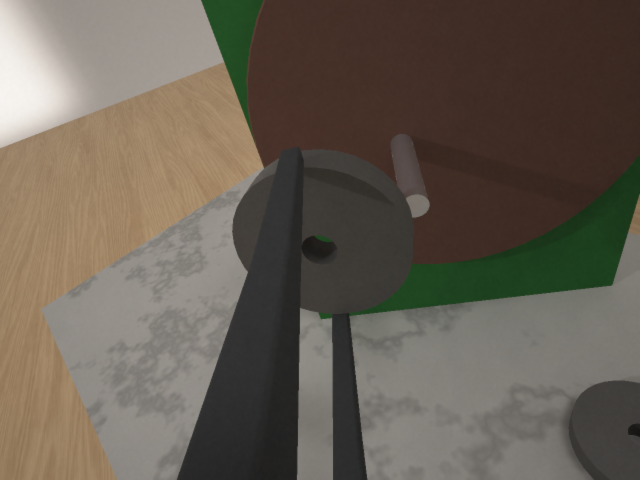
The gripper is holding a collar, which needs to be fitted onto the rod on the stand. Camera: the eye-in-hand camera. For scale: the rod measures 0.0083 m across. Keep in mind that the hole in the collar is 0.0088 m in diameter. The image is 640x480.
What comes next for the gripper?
Tilt the collar's rear end 8° right and 3° away from the camera, pivoting on its leading end. Shift the collar 0.025 m right and 0.009 m away from the camera. Then push it straight on.
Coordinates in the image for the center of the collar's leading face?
[326, 228]
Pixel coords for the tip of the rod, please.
[415, 206]
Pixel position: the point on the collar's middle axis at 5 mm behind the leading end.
[322, 239]
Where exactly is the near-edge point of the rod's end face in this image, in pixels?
[415, 194]
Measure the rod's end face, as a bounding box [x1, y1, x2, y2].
[401, 194, 429, 217]
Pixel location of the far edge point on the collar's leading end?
[336, 290]
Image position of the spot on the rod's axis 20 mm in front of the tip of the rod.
[425, 250]
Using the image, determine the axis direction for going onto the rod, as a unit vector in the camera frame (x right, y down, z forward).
[0.05, -0.64, 0.77]
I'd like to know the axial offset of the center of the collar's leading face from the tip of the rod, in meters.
0.019 m
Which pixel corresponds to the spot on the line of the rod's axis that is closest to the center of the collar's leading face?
[424, 248]
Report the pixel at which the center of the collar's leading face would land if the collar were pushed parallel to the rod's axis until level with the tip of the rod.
[329, 187]
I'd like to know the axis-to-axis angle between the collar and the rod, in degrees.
8°
